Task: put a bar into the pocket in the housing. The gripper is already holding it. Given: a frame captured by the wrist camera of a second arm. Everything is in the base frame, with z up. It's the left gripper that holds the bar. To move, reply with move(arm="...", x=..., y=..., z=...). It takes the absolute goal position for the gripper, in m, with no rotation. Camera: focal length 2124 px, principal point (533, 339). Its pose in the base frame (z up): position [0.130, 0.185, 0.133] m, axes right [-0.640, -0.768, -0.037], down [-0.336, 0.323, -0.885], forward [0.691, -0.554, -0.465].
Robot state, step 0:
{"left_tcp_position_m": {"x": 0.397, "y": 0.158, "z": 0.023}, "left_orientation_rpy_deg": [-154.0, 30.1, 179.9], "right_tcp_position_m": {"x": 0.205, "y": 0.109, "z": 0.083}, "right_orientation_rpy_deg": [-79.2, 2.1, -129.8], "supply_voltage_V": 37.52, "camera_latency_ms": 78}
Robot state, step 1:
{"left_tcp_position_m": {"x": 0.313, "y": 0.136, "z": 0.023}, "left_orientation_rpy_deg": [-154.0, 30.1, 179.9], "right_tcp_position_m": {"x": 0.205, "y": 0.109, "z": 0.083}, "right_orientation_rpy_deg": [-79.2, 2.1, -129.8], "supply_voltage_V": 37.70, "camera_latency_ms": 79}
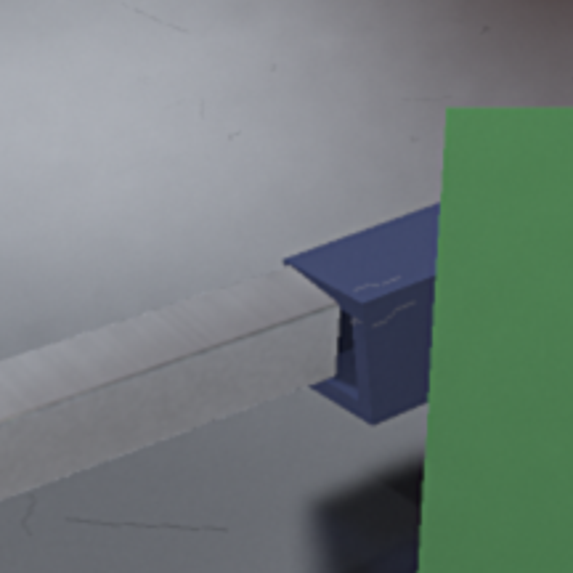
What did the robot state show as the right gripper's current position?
{"x": 0.205, "y": 0.109, "z": 0.083}
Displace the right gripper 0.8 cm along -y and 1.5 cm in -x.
move(arm="right", x=0.190, y=0.101, z=0.083)
